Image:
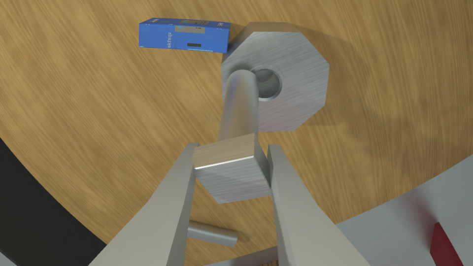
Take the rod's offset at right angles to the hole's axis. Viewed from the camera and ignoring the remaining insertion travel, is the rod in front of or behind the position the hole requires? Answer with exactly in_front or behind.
in_front

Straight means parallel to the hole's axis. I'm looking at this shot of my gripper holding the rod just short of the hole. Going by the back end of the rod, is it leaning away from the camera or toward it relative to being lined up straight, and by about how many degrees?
Away from the camera, 11°

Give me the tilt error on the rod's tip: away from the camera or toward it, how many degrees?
Toward the camera, 11°

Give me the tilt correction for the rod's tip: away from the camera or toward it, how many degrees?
Away from the camera, 11°

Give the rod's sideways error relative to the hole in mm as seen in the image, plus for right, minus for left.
-17 mm

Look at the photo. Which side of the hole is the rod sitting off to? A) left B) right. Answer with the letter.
A

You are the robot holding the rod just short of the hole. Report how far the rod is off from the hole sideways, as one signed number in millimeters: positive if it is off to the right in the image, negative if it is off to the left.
-17 mm

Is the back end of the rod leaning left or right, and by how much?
Left, 6°
